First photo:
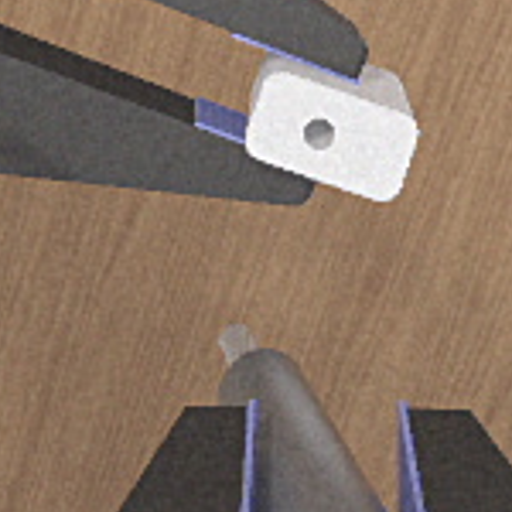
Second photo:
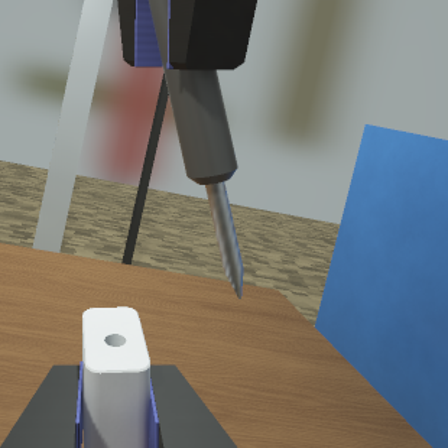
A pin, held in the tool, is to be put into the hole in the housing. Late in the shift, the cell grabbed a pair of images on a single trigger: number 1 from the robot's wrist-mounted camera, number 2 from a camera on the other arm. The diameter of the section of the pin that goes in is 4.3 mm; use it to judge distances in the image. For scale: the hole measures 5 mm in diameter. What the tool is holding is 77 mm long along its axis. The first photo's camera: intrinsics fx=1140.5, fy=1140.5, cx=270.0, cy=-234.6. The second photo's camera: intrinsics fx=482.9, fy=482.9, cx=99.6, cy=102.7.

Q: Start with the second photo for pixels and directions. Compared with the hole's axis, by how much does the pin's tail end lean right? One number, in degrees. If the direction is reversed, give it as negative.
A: -14

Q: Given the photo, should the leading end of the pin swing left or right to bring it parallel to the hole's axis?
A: left

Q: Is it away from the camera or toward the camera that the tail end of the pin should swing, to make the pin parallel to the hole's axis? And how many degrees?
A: toward, 5 degrees
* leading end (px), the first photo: (228, 325)
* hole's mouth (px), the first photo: (319, 134)
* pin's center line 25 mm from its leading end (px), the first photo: (258, 389)
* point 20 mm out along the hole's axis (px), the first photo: (322, 179)
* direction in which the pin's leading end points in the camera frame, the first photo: [-0.18, 0.17, 0.97]
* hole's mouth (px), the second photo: (115, 340)
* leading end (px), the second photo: (240, 298)
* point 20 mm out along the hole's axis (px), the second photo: (116, 255)
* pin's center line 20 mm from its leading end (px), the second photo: (220, 208)
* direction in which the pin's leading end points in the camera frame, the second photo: [0.21, 0.98, -0.02]
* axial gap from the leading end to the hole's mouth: 11.8 mm
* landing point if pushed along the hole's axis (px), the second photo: (238, 349)
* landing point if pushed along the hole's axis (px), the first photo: (233, 289)
